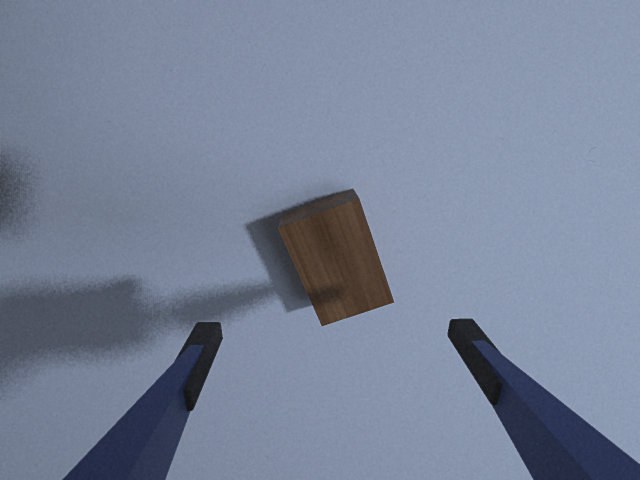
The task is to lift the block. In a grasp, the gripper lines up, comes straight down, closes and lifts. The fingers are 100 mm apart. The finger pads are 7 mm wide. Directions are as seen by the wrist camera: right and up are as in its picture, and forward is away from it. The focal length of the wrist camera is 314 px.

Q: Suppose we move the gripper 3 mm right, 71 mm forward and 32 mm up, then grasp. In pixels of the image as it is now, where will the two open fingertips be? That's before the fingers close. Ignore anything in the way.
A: (260, 252) and (409, 250)

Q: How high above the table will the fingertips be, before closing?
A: 9 mm

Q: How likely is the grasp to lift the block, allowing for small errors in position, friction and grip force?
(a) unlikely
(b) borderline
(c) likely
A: c

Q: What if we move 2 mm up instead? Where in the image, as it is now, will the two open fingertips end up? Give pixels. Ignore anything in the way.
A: (222, 326) and (448, 323)

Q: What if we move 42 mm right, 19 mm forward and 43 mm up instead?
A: (318, 233) and (515, 232)

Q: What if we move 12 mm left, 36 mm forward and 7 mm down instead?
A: (221, 324) and (400, 321)

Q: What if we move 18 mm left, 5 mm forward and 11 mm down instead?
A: (185, 351) and (403, 347)

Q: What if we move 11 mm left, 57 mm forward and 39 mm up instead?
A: (233, 240) and (393, 239)

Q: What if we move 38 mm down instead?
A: (222, 418) and (447, 413)

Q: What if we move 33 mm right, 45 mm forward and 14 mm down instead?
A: (303, 331) and (473, 329)
